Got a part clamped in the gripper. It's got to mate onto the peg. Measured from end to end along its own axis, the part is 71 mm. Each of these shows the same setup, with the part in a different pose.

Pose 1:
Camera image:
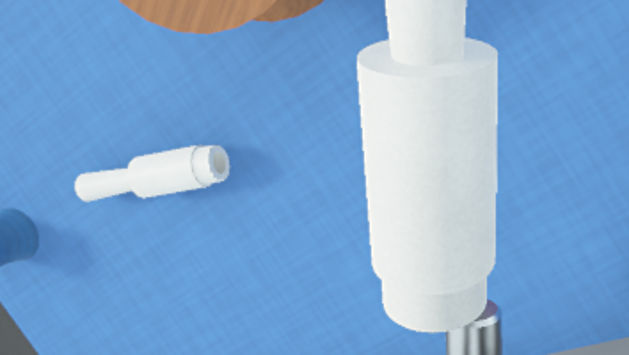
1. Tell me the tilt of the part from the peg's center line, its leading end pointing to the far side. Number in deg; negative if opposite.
8.7
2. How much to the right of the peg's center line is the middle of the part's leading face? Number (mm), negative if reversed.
-6.0
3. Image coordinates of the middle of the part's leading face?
(435, 299)
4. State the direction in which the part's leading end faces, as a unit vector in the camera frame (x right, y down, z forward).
[0.02, 0.91, 0.42]
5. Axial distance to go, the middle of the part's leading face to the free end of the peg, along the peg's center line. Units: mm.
1.4 mm

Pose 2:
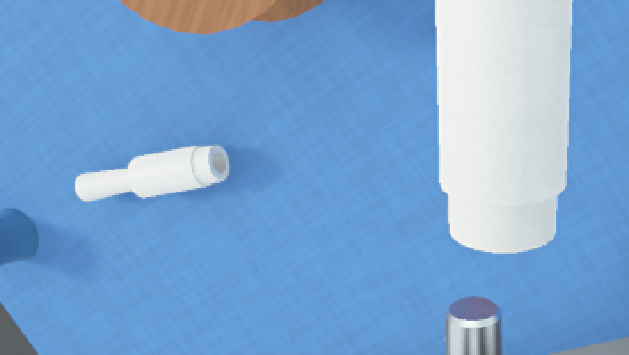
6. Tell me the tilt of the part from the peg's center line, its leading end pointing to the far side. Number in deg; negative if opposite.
1.6
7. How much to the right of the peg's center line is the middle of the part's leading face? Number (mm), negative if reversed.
4.8
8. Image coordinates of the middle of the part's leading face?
(502, 230)
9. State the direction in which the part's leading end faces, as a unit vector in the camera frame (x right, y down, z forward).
[0.02, 0.95, 0.30]
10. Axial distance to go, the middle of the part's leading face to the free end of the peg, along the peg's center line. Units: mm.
12.7 mm

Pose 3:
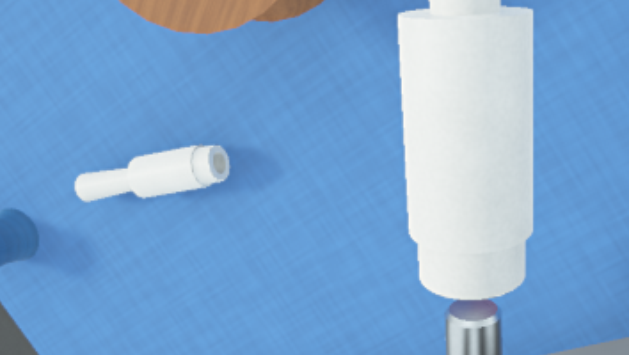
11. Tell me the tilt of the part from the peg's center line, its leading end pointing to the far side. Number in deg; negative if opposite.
0.0
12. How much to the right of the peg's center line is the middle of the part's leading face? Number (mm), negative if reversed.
0.0
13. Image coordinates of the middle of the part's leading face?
(472, 275)
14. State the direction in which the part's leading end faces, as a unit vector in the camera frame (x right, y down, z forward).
[0.03, 0.96, 0.28]
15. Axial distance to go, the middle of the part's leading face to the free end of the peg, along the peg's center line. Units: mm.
5.8 mm

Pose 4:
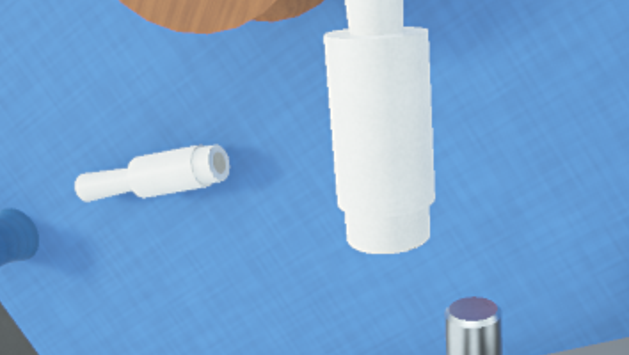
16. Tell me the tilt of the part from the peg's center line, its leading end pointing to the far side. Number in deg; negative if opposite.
0.0
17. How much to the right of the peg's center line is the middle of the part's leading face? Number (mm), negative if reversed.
-14.2
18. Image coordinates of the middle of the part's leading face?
(389, 237)
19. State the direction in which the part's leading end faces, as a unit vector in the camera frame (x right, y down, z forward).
[0.03, 0.96, 0.28]
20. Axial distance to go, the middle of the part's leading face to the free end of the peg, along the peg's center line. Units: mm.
0.2 mm
